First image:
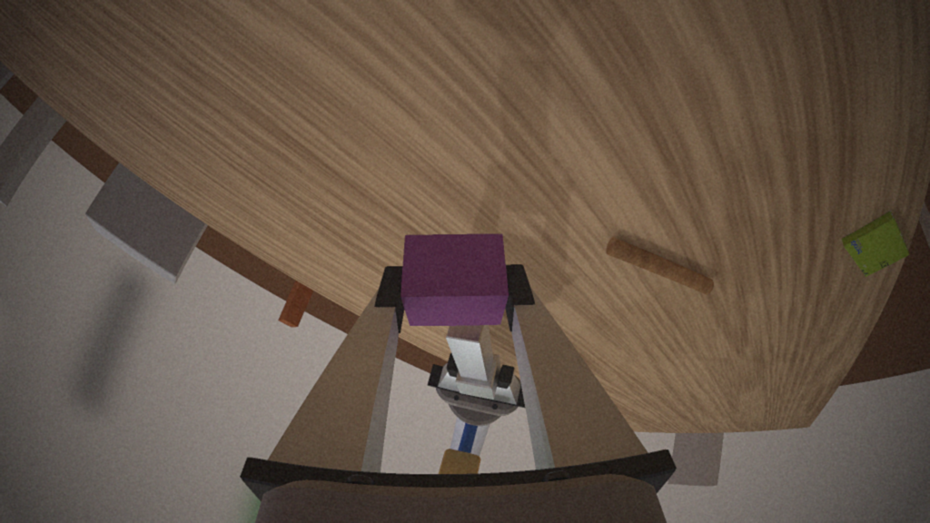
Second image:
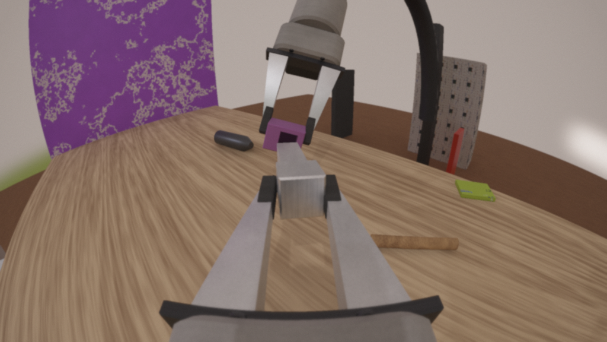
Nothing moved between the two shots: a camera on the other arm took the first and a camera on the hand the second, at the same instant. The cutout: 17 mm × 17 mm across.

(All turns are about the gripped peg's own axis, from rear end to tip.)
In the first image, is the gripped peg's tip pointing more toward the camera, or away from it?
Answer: toward
